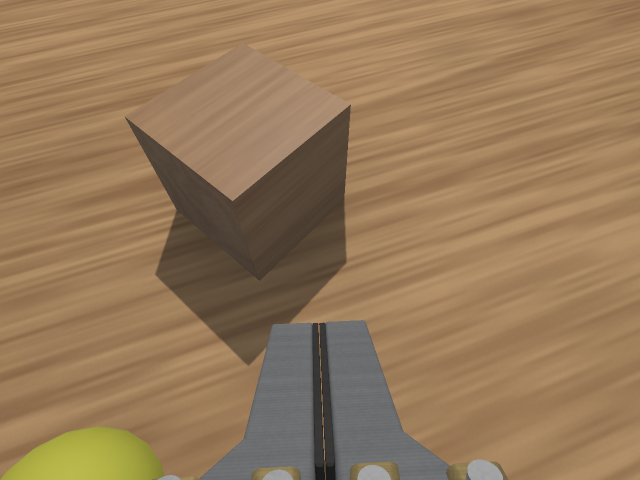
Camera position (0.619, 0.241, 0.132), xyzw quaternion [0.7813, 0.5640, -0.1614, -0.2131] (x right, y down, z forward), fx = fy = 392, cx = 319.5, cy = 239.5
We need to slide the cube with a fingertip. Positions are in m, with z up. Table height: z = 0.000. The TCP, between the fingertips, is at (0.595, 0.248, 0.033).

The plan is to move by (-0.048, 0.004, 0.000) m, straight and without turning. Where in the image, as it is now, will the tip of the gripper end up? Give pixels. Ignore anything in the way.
(283, 204)

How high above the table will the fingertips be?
0.033 m

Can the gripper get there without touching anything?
No.

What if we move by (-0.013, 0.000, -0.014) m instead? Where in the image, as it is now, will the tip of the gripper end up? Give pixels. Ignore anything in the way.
(307, 327)

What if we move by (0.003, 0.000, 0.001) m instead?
(324, 368)

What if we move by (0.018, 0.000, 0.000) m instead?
(345, 434)

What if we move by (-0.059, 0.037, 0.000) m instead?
(368, 153)
